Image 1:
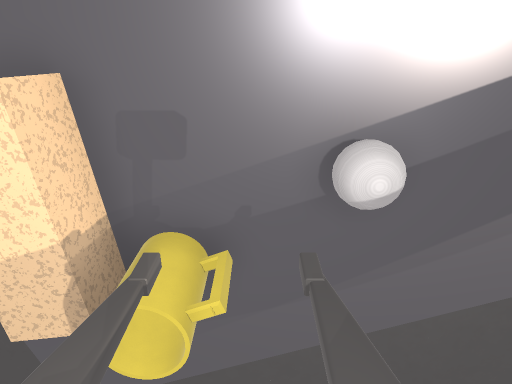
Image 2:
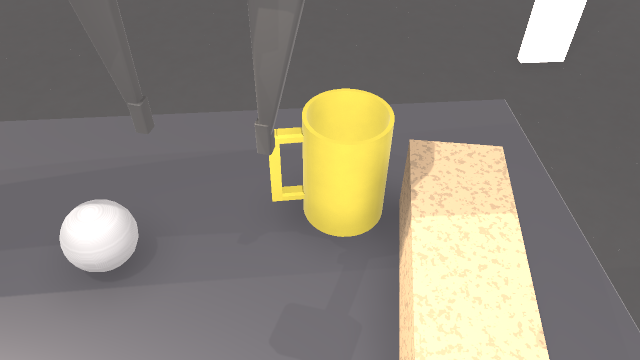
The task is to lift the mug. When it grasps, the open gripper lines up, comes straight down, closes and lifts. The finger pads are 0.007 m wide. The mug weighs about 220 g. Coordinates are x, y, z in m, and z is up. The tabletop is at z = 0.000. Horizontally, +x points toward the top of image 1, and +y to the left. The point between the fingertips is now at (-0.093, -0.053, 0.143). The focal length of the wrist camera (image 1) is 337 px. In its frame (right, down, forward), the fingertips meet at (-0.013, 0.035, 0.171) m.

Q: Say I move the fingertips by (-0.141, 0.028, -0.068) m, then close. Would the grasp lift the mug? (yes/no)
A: no

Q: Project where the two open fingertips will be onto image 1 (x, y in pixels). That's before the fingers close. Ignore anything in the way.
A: (167, 355) and (249, 356)

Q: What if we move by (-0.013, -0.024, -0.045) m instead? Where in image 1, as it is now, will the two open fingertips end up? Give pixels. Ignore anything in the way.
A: (218, 238) and (327, 238)

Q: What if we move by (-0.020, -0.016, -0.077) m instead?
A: (214, 225) and (308, 225)

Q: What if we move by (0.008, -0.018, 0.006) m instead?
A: (193, 252) and (338, 252)
